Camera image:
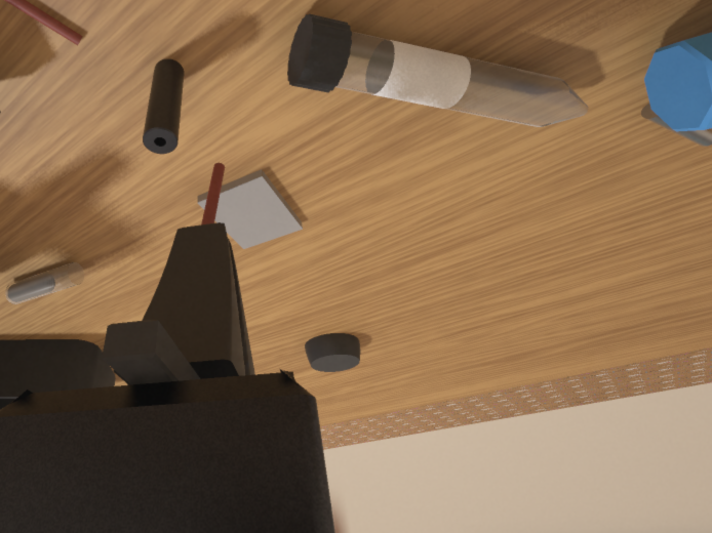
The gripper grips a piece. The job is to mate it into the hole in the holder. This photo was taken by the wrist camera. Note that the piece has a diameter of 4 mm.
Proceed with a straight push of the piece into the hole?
No. Tilt the piece's rear end 8 degrees right, pivoting on its tip. Shift the piece 21.0 mm left and 7.1 mm toward the camera. Then slide it straight in.
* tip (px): x=219, y=166
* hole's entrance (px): x=160, y=141
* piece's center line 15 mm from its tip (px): x=213, y=197
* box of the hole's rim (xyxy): [153, 137, 166, 146]
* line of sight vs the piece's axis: 44 degrees
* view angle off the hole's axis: 42 degrees
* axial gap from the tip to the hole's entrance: 3.0 mm
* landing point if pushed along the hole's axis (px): x=219, y=161
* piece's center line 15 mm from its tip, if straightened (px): x=219, y=198
